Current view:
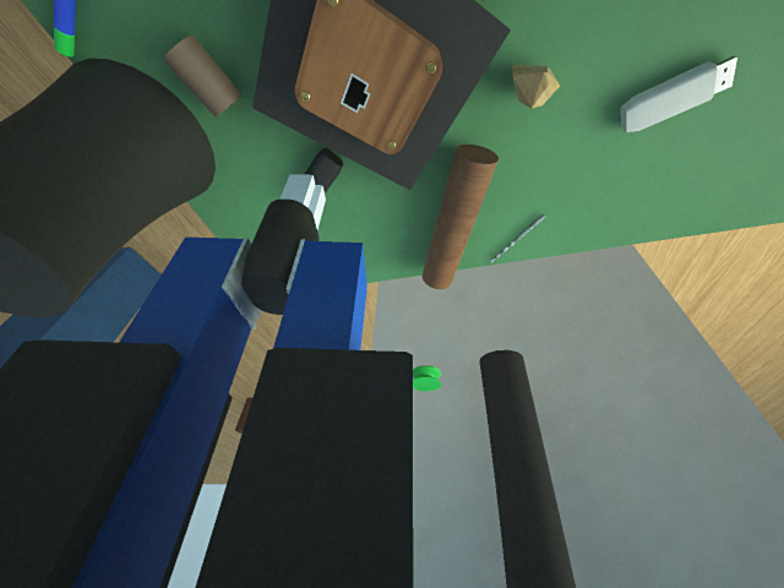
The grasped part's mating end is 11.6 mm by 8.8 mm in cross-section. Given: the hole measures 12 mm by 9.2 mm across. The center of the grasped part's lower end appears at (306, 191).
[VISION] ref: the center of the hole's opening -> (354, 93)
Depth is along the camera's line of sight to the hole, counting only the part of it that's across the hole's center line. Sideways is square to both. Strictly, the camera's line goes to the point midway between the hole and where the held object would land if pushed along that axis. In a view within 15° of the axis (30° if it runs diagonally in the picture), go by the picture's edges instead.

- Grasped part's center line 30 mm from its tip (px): (280, 266)
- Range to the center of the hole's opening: 17.1 cm
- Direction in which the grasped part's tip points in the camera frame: [0.03, -0.80, 0.60]
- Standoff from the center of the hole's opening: 79.3 mm
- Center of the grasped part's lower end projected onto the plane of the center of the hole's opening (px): (345, 105)
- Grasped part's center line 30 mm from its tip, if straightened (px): (276, 257)

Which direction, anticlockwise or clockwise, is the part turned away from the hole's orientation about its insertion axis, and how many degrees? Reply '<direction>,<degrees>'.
anticlockwise,27

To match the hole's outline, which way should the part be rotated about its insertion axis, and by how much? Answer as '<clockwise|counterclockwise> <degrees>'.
clockwise 27

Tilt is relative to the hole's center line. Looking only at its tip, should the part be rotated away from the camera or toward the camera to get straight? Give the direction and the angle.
Away from the camera, 5°

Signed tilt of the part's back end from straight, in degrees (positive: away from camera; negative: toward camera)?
+5°

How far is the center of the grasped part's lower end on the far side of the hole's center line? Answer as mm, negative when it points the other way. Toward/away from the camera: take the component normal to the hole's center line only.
6.7

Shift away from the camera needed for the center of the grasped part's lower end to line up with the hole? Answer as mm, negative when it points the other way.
-6.7

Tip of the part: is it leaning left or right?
Left.

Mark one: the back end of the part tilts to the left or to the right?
right
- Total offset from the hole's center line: 6.9 mm
